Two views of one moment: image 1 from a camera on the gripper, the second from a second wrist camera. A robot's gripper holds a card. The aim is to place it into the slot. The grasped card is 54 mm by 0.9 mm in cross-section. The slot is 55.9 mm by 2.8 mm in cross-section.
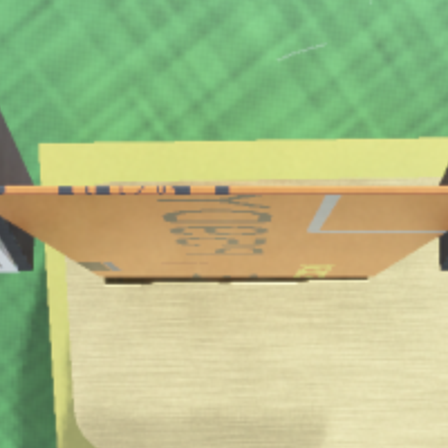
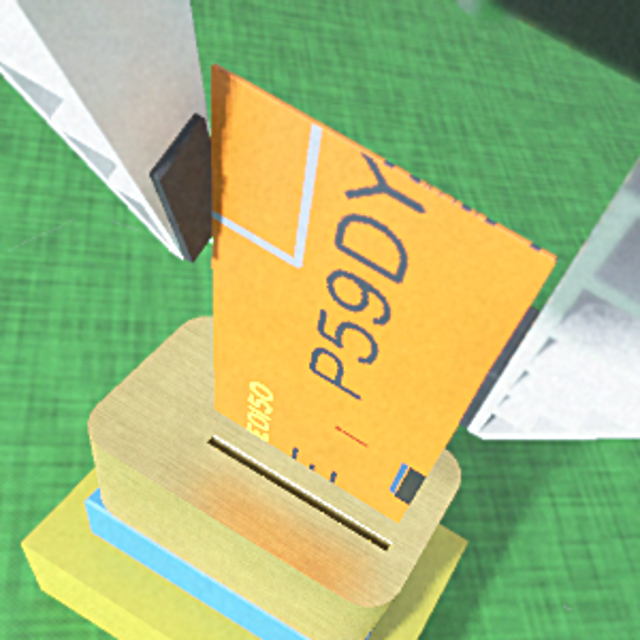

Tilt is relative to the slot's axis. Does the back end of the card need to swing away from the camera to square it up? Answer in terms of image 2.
Yes

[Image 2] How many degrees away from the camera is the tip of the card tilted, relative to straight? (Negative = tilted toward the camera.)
5°
